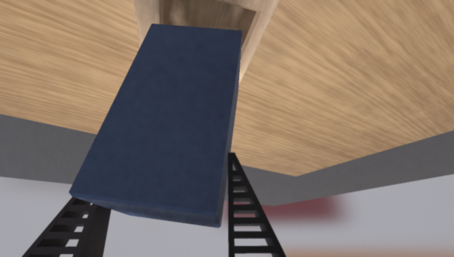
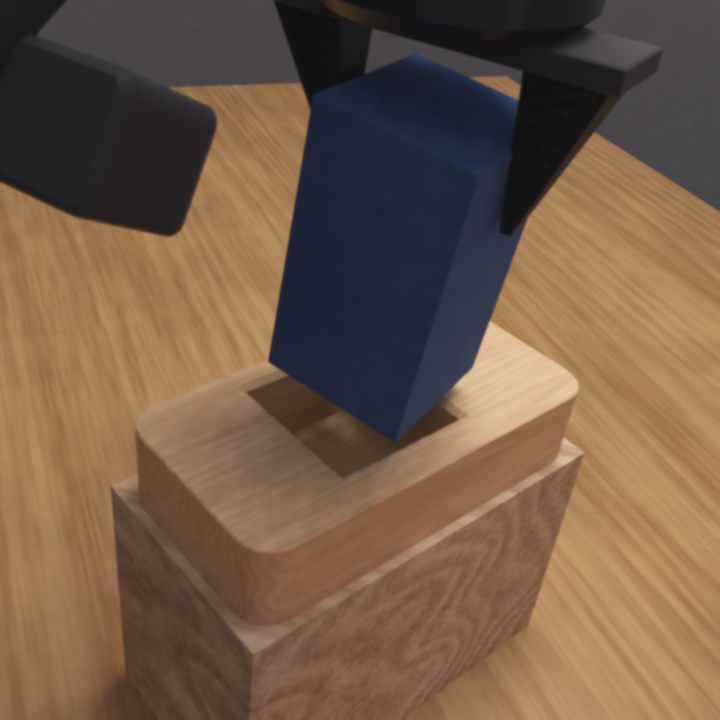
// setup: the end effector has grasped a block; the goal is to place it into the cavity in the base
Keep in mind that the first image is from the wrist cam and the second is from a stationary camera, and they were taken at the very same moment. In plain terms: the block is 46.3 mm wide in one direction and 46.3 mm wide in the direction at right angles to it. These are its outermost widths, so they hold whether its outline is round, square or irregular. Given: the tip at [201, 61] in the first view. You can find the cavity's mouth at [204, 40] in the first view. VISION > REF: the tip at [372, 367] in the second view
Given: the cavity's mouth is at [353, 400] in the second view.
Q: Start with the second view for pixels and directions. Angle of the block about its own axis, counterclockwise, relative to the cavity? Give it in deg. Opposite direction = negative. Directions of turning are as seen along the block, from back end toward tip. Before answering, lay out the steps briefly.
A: Across its tip, its midline runs from [315, 332] to [432, 403]
Matched to the cavity, that would run from [328, 326] to [420, 412]
So it's rolled about 15° counterclockwise
So: 15
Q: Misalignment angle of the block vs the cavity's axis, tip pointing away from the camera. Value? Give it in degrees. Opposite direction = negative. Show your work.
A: If it were straight, the block would be seen about 55° from end-on
It's seen about 50° from end-on
Its back end leans 55 - 50 = 5° closer to the camera, so its tip points farther from the camera
So: 5
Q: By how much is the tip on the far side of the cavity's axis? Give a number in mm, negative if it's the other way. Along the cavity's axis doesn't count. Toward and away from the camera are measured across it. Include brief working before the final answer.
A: The second view: tip at [372, 367], cavity at [353, 400]
The first view: tip at [201, 61], cavity at [204, 40]
Let g be the gap along the axis, d the offset away from the second view's camera, and s the offset to the right in the second view
s ≈ 4.7 mm
In the second view it looks 11.0 mm out along the axis: 0.79 g + 0.61 d - 0.01 s = 11.0
In the first view it looks -0.6 mm across the axis (right is positive): 0.62 d - 0.78 s = -0.6
Solving: g = 10.2 mm, d = 4.9 mm
So: 4.9
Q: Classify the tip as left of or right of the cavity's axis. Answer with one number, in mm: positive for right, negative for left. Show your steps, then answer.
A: Tip at [372, 367], cavity at [353, 400]
Gap along the axis ≈ 10.1 mm
Pushed straight in, it lands at [369, 393]
Its miss has a component of 15.0 px right
Scale that way ≈ 3.2 px/mm
Offset = 15.0 / 3.2 = 4.7 mm
So: 4.7
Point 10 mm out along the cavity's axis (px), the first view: [203, 52]
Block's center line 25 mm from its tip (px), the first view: [193, 93]
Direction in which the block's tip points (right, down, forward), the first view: [0.13, -0.86, 0.49]
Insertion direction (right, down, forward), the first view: [0.00, -0.88, 0.47]
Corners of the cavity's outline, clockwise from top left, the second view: [246, 387], [361, 341], [460, 414], [343, 473]
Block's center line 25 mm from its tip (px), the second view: [390, 303]
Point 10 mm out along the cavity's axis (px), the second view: [356, 374]
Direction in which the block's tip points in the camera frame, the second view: [-0.19, 0.75, 0.64]
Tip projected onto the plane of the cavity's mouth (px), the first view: [202, 49]
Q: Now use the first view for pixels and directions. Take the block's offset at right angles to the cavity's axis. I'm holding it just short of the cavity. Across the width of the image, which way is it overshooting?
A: To the left.
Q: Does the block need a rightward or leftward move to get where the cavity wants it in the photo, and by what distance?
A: Rightward, 0.6 mm
